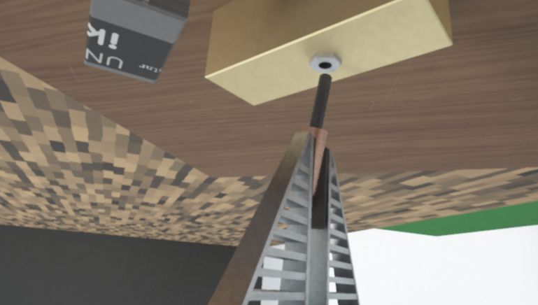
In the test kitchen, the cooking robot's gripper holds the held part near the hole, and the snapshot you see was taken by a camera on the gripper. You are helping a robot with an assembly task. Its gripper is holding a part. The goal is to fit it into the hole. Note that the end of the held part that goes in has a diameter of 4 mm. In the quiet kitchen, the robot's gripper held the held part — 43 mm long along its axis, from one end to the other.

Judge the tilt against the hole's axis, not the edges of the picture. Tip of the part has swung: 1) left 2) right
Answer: 2
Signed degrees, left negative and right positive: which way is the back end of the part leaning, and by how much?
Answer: -10°
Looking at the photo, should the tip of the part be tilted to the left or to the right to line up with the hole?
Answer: To the left.
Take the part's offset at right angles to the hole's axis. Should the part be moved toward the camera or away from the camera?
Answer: toward the camera
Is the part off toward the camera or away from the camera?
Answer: away from the camera
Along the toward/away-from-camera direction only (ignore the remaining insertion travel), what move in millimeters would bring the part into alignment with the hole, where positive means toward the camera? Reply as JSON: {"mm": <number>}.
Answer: {"mm": 2.1}
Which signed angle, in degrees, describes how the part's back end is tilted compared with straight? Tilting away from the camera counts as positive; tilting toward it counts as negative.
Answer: +9°
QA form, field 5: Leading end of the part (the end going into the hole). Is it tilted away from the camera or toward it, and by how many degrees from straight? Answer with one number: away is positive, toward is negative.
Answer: -9°
